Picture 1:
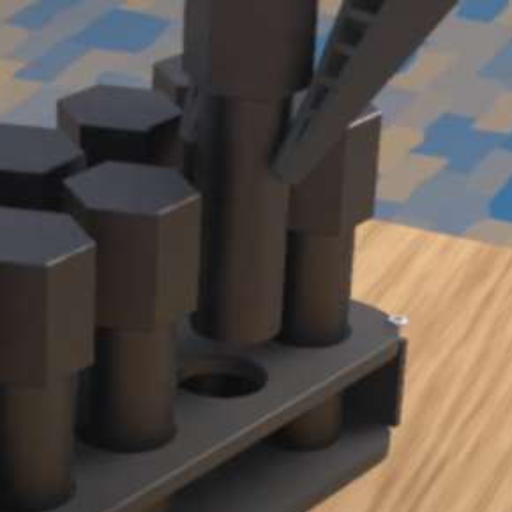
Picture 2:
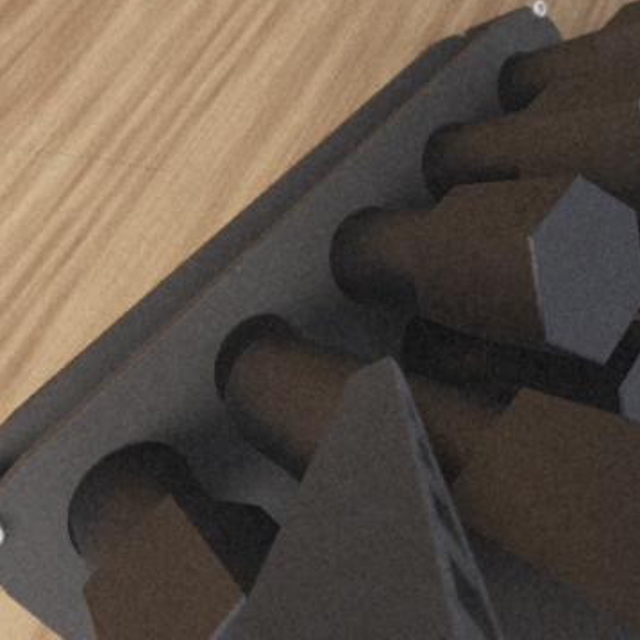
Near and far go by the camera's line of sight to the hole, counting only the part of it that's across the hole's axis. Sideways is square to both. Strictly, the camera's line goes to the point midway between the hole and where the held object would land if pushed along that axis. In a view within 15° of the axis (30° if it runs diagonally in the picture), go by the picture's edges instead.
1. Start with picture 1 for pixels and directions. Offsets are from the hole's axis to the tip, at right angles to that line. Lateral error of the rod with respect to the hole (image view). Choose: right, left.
Right
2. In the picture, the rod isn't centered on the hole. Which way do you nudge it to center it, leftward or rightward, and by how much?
Leftward, 3.4 mm
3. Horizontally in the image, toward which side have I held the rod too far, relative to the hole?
The right.
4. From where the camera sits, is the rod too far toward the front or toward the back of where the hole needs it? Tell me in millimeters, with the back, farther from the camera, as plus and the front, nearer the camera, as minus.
+2.9 mm
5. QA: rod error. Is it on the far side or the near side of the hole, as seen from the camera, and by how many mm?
Far side, 2.9 mm
